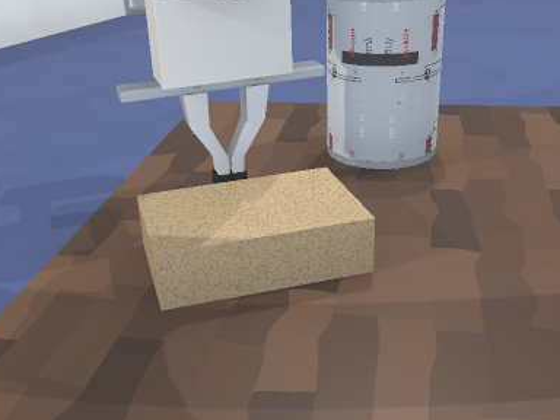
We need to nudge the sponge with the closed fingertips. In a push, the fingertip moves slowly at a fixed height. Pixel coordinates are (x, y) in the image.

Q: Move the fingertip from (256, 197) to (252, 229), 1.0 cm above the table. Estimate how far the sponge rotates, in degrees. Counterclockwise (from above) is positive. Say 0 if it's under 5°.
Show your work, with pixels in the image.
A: In the image, it goes mostly down.
The center of mass is at (251, 232). Projected to the push's height, it's at (251, 240).
The push's line passes through the center of mass.
Pushing down, through the center of mass, slides it with almost no turn.
Answer: 0
